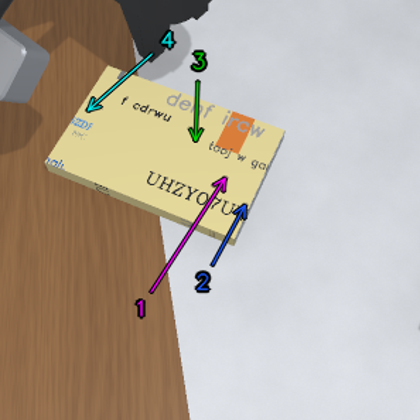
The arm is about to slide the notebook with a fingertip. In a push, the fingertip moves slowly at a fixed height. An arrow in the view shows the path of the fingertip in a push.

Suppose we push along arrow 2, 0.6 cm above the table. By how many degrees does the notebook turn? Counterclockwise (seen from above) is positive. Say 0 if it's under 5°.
18
